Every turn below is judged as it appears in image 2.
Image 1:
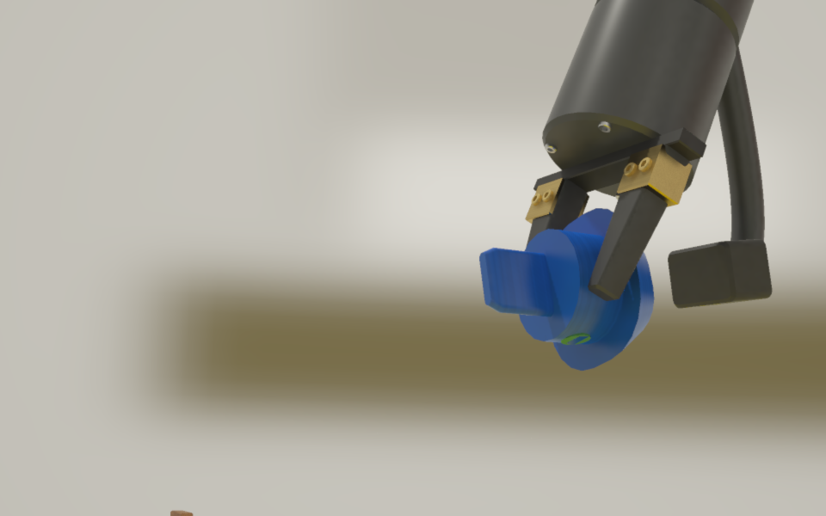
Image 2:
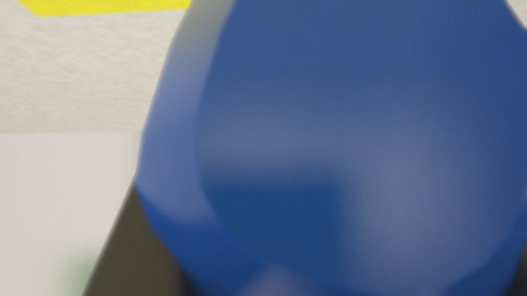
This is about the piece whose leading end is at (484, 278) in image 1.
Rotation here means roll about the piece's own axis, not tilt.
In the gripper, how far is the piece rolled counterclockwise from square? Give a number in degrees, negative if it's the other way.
-15
